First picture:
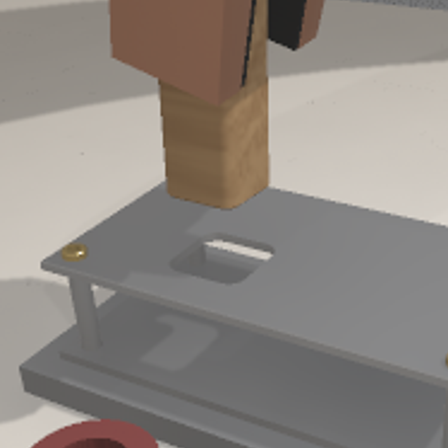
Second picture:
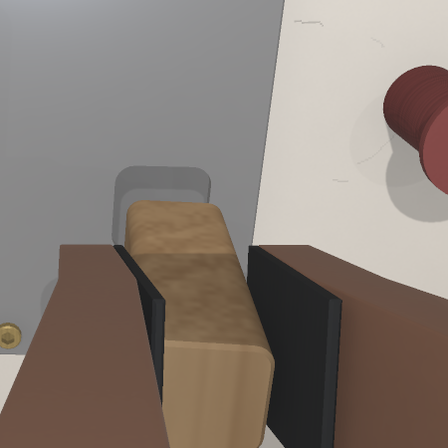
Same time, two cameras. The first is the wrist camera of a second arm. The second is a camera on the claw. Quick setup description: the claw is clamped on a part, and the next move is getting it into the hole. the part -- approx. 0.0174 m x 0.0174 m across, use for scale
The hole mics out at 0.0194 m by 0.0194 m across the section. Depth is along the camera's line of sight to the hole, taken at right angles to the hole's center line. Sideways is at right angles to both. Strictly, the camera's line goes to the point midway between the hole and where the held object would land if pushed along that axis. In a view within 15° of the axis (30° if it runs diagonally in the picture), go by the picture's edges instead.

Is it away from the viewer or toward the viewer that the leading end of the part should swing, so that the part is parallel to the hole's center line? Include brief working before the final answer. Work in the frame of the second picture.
If it were straight, the part would be seen about 27° from end-on
It's seen about 26° from end-on
Its tail end leans 27 - 26 = 1° toward the viewer, so its leading end points away from the viewer
Final answer: toward

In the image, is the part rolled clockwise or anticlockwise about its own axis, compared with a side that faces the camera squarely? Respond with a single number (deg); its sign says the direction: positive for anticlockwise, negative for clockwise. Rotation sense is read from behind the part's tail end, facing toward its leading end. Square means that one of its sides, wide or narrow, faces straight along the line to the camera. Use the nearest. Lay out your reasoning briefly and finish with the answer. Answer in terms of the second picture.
Across its leading end, its midline runs from (127, 240) to (215, 245)
Square to the camera, that would run from (128, 250) to (215, 235)
So it's rolled about 15° clockwise
Final answer: -15

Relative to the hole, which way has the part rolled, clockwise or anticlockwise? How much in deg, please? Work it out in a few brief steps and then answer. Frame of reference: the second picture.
Across its leading end, its midline runs from (127, 240) to (215, 245)
Matched to the hole, that would run from (127, 240) to (215, 245)
So it's rolled about 0°
Final answer: 0 degrees

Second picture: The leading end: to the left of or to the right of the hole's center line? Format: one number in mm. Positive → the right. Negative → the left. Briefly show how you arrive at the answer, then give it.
Leading end at (171, 243), hole at (160, 210)
Gap along the axis ≈ 16.2 mm
Pushed straight in, it lands at (159, 208)
Its miss has a component of 0.1 px to the left
Scale that way ≈ 4.95 px/mm
Offset = 0.1 / 4.95 = 0.0 mm
Final answer: 0.0
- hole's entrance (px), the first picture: (222, 257)
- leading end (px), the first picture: (218, 190)
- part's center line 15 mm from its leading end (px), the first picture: (215, 121)
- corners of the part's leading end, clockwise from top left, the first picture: (165, 195), (208, 170), (270, 184), (230, 211)
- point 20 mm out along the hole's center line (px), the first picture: (215, 173)
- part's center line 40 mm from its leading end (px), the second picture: (195, 363)
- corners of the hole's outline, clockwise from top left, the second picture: (116, 165), (213, 167), (203, 254), (110, 251)
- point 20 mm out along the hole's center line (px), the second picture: (175, 254)
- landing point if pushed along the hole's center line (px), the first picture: (224, 257)

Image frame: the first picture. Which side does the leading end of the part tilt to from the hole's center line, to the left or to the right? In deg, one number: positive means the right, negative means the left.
-2

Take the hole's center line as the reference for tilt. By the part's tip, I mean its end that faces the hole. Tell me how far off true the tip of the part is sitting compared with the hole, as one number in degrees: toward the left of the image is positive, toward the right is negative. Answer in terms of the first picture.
2°
